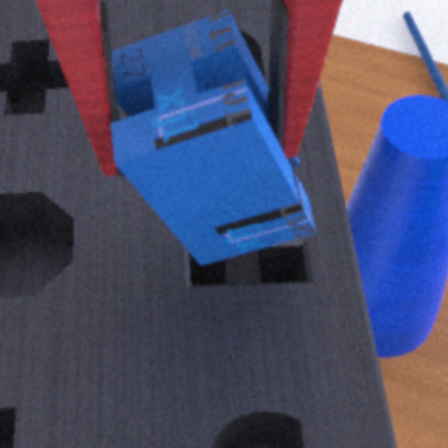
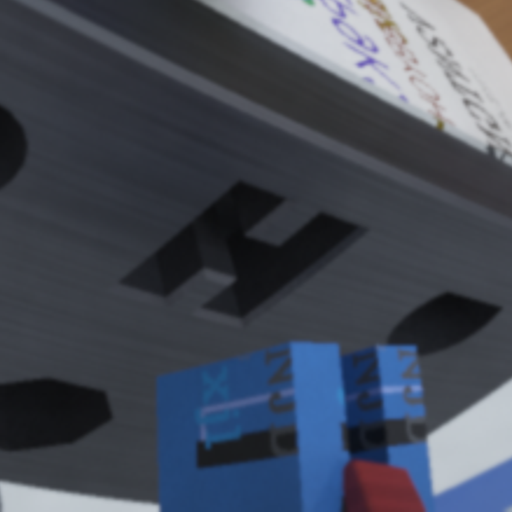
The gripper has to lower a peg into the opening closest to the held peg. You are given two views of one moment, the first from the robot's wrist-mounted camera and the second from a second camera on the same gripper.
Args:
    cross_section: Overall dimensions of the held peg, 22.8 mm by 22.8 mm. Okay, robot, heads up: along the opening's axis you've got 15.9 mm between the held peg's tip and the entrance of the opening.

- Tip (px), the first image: (247, 198)
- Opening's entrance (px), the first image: (243, 232)
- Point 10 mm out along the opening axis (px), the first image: (244, 204)
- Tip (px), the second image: (286, 364)
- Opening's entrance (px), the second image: (242, 262)
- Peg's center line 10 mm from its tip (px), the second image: (292, 441)
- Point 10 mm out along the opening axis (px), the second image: (260, 323)
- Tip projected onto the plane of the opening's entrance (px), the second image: (255, 267)
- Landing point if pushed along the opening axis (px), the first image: (244, 243)
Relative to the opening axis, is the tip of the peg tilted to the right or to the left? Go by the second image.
Right
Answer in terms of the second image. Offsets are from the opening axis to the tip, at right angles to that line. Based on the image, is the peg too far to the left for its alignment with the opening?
No
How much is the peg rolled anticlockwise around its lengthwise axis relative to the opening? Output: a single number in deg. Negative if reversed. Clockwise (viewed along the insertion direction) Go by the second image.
4
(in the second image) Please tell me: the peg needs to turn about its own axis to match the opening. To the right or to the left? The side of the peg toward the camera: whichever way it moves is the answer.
Right
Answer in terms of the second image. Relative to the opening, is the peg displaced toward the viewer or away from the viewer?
Away from the viewer
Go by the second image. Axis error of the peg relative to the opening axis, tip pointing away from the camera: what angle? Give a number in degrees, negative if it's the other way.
-17
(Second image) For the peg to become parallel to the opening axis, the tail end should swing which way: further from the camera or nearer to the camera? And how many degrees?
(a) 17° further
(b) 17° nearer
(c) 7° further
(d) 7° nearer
b
